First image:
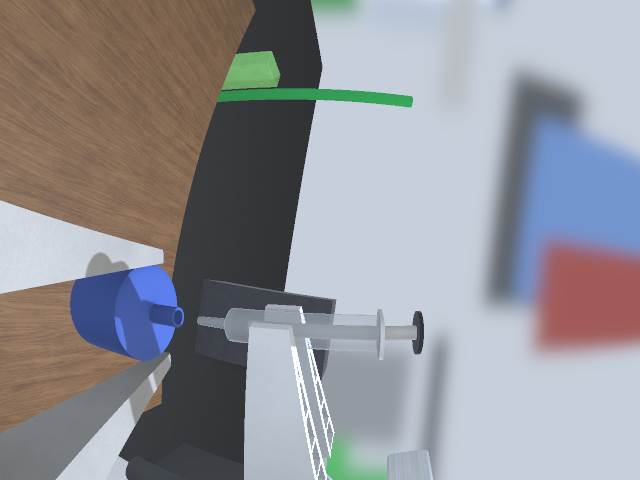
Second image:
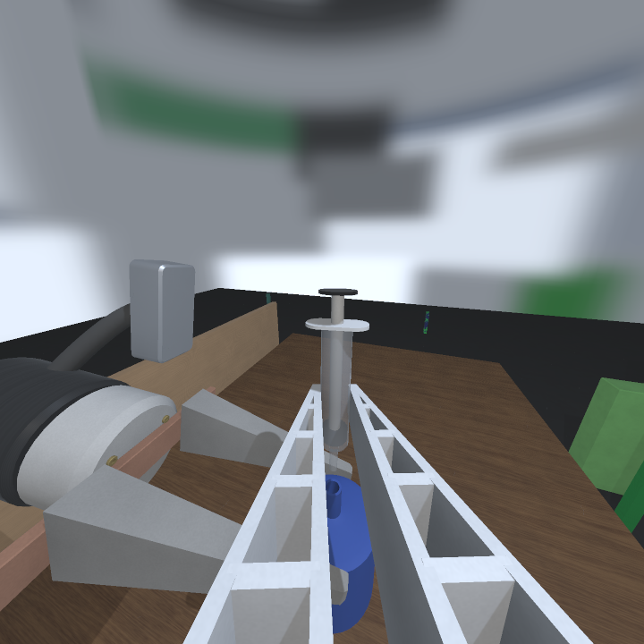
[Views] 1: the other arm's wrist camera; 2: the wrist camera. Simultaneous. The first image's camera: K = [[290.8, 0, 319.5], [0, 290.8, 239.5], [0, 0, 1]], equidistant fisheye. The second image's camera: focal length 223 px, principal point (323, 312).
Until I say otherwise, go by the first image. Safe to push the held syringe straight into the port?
Yes. It's lined up and straight, so slide it straight in.
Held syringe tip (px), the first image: (199, 320)
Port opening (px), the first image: (178, 317)
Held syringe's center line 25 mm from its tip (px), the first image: (249, 326)
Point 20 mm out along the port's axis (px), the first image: (214, 322)
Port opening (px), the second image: (332, 487)
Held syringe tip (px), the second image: (333, 468)
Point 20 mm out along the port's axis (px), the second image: (333, 455)
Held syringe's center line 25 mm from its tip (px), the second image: (334, 426)
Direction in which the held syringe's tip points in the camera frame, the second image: [-0.01, 0.98, 0.20]
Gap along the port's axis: 12.0 mm
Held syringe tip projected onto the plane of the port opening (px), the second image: (332, 487)
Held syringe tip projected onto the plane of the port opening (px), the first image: (178, 317)
